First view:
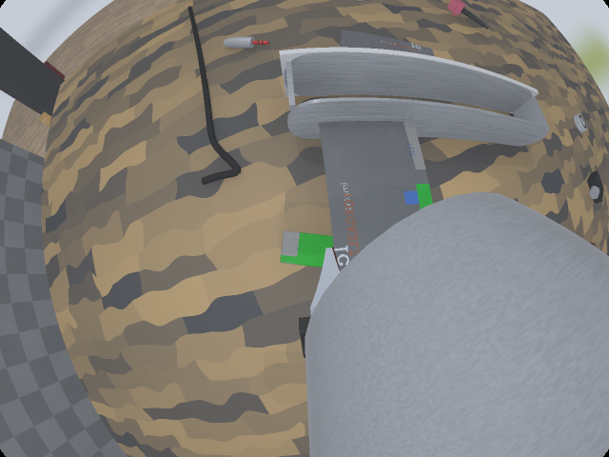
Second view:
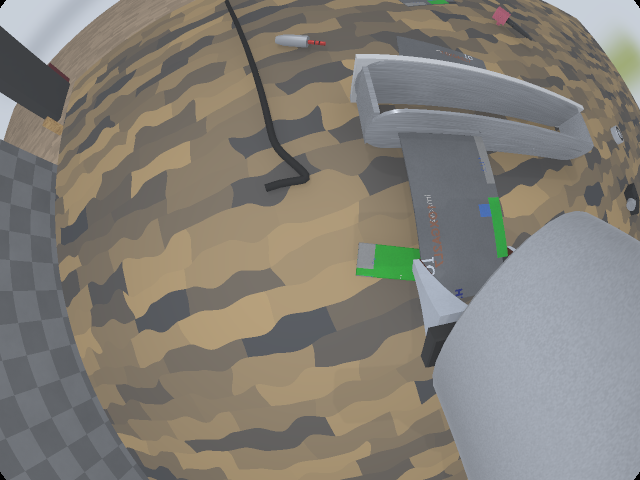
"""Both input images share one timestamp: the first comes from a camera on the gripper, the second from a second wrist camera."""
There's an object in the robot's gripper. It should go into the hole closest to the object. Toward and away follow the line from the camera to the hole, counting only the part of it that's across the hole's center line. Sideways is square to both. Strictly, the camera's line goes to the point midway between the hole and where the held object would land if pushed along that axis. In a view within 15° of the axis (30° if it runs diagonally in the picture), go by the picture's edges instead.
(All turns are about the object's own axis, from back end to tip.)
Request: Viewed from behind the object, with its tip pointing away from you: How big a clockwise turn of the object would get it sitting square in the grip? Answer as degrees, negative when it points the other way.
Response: 0
